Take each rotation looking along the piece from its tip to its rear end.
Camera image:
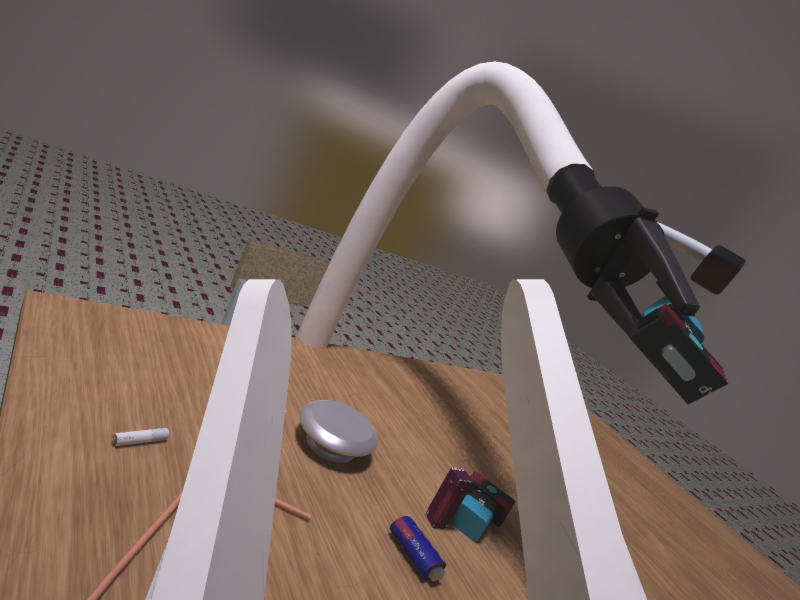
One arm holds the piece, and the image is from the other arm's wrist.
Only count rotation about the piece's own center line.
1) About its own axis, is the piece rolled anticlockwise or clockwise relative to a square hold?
Clockwise
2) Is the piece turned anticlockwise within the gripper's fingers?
No
